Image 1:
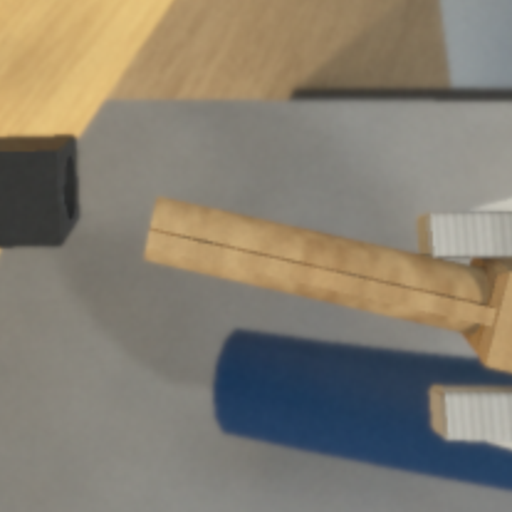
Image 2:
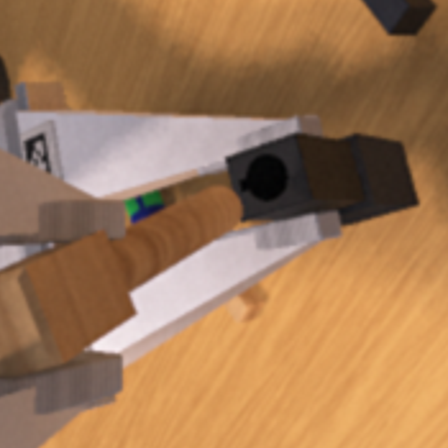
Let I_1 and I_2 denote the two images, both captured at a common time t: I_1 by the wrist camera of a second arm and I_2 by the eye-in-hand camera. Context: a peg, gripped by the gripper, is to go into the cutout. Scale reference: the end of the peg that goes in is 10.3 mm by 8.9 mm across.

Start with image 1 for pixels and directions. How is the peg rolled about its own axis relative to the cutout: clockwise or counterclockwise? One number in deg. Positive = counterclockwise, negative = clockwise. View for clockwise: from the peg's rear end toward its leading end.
1

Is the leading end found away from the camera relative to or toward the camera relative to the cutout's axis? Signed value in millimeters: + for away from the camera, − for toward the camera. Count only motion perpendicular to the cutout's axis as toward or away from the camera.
-4.1

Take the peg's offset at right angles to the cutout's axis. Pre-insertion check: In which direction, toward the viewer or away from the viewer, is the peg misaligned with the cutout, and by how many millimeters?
Toward the viewer, 4.1 mm

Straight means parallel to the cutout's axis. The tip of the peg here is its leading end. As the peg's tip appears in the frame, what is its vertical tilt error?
Tip tilted up

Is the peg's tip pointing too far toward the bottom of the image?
No

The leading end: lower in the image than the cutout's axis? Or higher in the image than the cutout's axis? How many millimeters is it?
5.7 mm lower

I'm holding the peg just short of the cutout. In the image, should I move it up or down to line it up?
up

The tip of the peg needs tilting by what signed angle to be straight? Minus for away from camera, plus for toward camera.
-3°

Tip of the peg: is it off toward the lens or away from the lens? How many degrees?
Toward the lens, 3°
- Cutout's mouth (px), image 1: [70, 187]
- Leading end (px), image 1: [150, 227]
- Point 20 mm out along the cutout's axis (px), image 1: [210, 185]
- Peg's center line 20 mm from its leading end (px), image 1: [296, 260]
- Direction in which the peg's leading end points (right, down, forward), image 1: [-0.97, -0.20, 0.11]
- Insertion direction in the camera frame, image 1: [-0.99, 0.03, 0.14]
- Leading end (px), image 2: [219, 209]
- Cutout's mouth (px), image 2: [266, 177]
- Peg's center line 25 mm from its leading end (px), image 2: [153, 245]
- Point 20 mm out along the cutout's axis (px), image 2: [214, 174]
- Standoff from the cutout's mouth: 11.7 mm
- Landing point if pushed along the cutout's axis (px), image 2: [249, 208]
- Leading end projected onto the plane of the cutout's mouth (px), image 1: [66, 228]

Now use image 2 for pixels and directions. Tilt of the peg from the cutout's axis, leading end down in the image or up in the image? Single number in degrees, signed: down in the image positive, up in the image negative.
-13

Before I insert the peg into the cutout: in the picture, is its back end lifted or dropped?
Dropped
